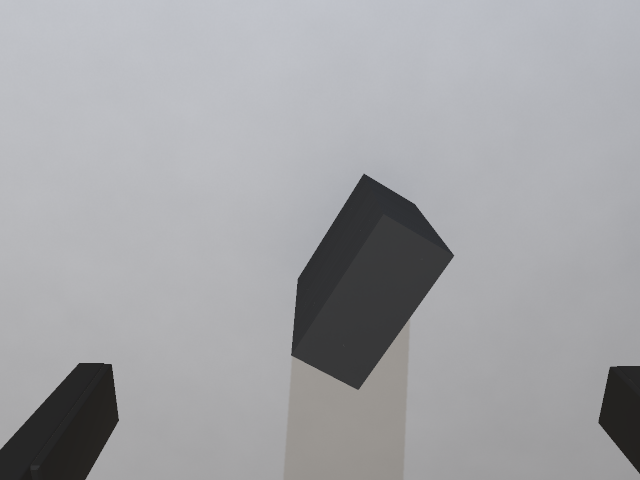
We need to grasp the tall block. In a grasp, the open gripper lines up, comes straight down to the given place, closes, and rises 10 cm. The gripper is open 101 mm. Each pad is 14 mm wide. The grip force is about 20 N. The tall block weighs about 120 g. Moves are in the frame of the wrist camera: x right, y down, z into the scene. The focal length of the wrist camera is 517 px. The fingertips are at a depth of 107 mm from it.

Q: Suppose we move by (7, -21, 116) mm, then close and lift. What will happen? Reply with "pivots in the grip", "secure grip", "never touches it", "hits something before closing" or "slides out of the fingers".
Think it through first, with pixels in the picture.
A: Open fingertips: (238, 264) and (471, 266)
Their height above the table: 34 mm
Way in: clear.
The fingers overlap it by 41 mm from their tips.
Width at the pads: 39 mm
Once gripped, the pads press on it about 10° from head-on.
Weight: about 120 g
Center of mass: (361, 269), 1 mm horizontally from the middle of where it's gripped
The pads can hold that.
Answer: secure grip
